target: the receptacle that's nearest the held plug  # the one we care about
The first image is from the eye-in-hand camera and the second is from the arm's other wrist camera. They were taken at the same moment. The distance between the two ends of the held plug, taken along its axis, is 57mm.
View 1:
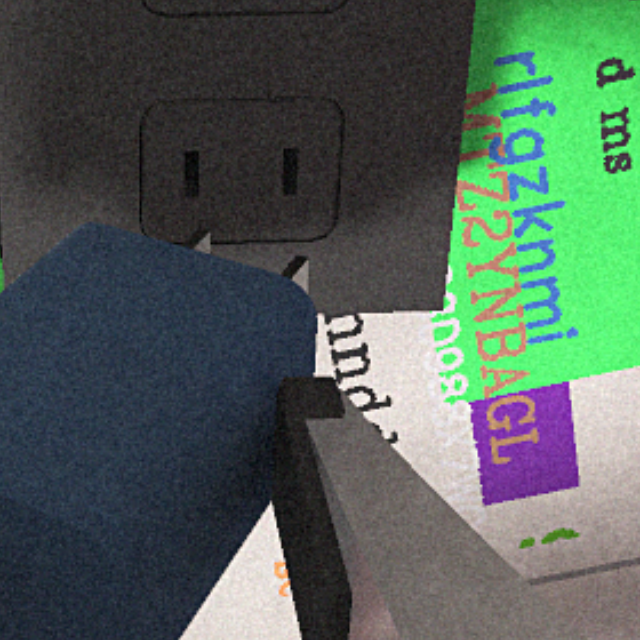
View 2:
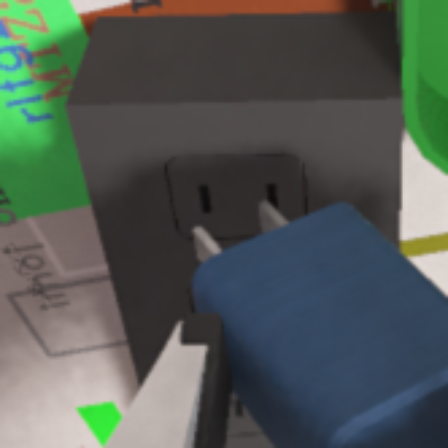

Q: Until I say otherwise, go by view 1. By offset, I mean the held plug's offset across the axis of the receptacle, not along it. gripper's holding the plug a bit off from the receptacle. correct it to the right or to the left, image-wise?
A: to the right
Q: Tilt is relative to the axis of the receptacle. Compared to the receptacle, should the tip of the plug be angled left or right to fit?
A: Left.
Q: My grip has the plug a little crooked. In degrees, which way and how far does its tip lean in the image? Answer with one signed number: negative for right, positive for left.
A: -32°
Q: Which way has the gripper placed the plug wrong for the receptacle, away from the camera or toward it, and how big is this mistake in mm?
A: Away from the camera, 4.8 mm.
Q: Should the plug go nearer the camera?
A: Yes
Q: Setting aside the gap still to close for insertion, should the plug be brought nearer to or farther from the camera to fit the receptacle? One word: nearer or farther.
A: nearer
